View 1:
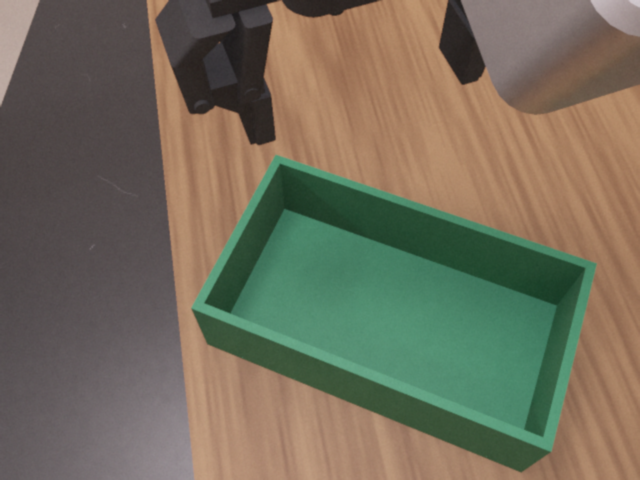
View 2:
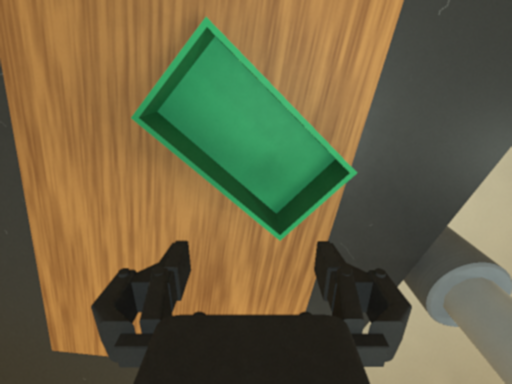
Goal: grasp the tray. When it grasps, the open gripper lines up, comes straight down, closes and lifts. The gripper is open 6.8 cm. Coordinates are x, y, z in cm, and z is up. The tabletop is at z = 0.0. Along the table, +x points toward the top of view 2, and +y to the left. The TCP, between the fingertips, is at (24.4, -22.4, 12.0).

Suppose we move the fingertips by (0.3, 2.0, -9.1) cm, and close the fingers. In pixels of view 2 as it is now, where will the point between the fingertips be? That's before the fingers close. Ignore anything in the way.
(229, 188)

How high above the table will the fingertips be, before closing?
2.8 cm

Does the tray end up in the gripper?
Yes
